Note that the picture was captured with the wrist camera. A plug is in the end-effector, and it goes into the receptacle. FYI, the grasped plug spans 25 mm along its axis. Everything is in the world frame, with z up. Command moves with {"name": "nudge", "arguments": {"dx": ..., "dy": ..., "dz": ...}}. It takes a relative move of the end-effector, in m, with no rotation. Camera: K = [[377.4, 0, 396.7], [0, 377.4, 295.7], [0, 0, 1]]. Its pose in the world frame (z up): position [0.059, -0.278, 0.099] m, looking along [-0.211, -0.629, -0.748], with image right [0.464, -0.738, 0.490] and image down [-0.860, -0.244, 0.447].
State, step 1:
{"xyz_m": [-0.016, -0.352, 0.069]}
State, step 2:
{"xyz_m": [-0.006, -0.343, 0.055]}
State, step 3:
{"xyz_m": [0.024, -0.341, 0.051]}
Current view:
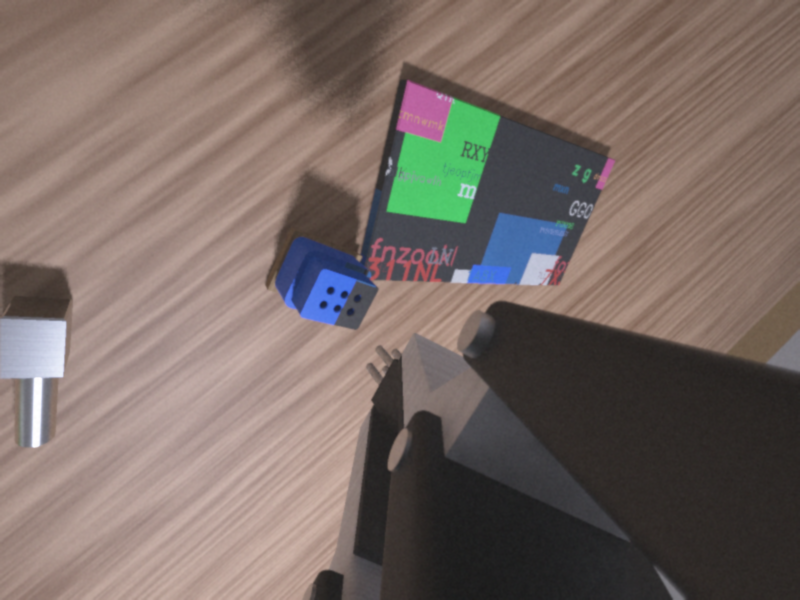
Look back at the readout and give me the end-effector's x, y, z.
[0.024, -0.341, 0.051]

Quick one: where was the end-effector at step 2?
[-0.006, -0.343, 0.055]
